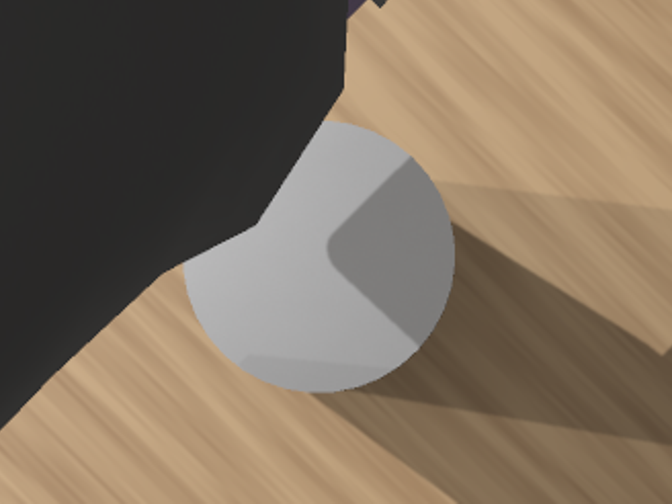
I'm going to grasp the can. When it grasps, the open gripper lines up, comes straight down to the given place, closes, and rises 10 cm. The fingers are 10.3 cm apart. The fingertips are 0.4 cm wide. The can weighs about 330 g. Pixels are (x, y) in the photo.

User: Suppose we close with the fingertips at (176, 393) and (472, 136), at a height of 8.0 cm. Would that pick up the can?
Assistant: Yes.
